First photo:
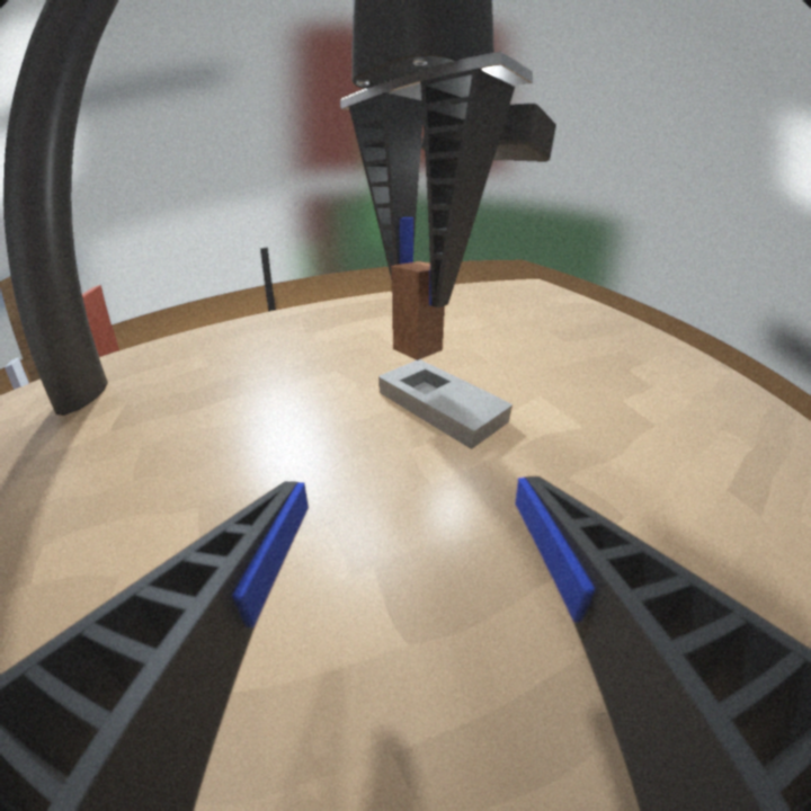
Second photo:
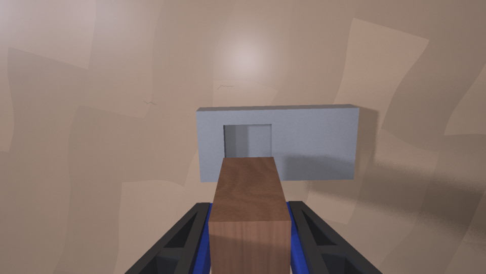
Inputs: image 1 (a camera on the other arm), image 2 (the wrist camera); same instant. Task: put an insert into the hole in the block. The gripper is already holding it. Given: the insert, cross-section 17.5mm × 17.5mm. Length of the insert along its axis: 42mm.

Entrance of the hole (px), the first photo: (425, 380)
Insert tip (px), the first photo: (417, 349)
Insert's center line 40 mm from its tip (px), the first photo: (418, 269)
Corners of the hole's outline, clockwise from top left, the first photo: (398, 380), (425, 368), (451, 381), (425, 394)
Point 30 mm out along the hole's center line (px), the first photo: (426, 327)
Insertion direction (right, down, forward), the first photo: [0.00, 0.83, 0.55]
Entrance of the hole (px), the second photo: (248, 147)
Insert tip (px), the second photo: (248, 180)
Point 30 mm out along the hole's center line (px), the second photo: (248, 175)
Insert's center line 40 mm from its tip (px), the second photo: (250, 252)
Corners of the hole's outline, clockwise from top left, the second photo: (223, 125), (271, 124), (271, 169), (225, 170)
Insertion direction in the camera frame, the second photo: [0.01, -0.26, 0.97]
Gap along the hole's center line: 20 mm
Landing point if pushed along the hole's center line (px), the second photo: (248, 161)
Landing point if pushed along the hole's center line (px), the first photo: (417, 384)
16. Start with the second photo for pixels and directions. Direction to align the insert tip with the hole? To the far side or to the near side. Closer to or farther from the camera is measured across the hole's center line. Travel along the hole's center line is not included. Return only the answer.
Near side
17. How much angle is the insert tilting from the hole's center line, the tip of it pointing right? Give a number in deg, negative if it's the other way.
0
